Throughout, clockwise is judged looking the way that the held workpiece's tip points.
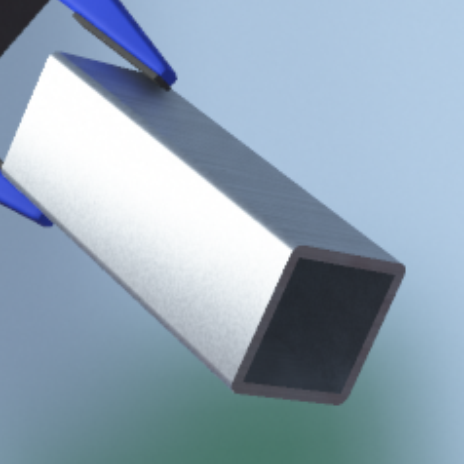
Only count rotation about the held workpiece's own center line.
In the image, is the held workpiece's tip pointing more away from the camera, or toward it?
toward
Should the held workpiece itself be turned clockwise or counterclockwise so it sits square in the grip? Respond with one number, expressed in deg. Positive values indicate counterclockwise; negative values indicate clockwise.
22
